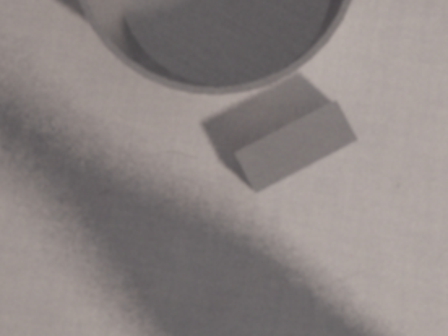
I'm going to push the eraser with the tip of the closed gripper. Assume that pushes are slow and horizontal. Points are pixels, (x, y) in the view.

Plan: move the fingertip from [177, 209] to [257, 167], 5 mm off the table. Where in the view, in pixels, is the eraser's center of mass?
[296, 147]

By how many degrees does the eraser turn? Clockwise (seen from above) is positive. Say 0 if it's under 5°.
0
